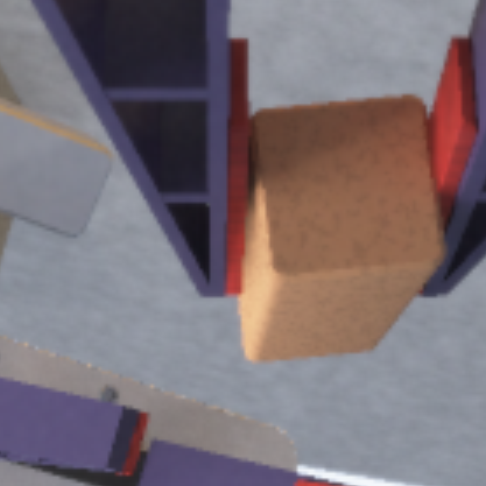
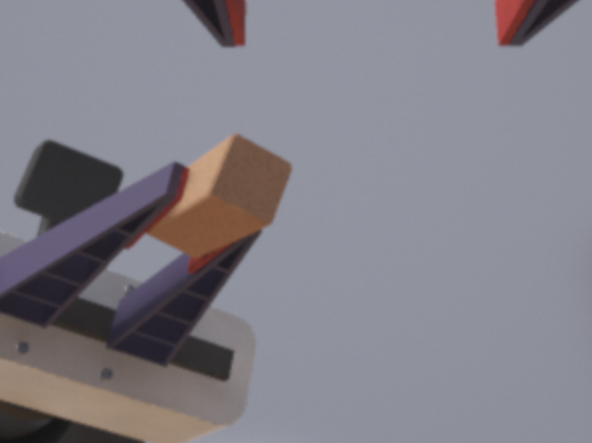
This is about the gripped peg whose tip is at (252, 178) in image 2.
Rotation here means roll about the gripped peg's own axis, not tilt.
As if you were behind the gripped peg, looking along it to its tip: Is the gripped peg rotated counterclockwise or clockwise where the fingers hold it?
counterclockwise
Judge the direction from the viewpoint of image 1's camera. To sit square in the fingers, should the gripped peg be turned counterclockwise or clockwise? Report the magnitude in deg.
6° clockwise
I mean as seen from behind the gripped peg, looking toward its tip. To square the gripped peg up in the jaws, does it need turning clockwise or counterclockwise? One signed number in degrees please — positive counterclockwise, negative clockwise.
-6
